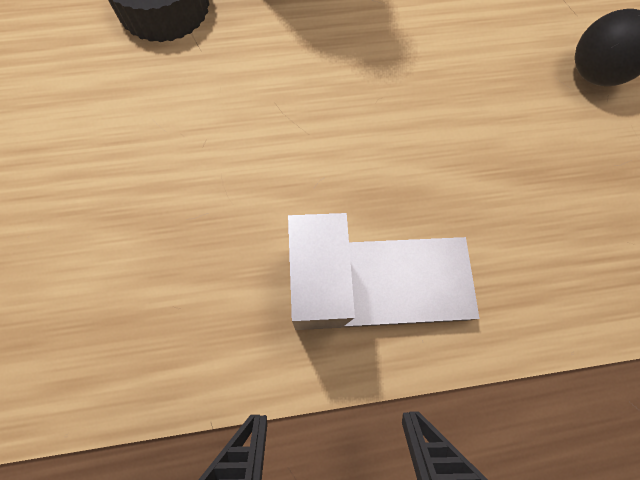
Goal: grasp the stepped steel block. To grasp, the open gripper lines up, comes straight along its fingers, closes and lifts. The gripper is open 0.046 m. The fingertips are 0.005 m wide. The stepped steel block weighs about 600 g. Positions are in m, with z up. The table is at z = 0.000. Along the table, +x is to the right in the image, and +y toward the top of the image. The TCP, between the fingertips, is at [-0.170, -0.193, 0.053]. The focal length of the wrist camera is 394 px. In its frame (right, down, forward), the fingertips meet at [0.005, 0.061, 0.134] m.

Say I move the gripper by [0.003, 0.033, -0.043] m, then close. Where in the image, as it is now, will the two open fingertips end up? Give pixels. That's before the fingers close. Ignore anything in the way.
[284, 327] and [382, 326]

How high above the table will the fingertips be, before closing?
0.011 m

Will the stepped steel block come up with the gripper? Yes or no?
No

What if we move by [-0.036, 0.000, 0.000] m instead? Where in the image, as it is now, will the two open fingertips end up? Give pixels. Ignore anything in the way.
[160, 420] and [298, 417]

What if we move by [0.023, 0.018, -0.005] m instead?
[332, 362] and [456, 361]

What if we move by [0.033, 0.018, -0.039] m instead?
[351, 362] and [452, 361]

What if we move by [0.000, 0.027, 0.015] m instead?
[265, 335] and [408, 333]

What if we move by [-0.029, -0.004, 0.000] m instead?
[178, 433] and [316, 430]
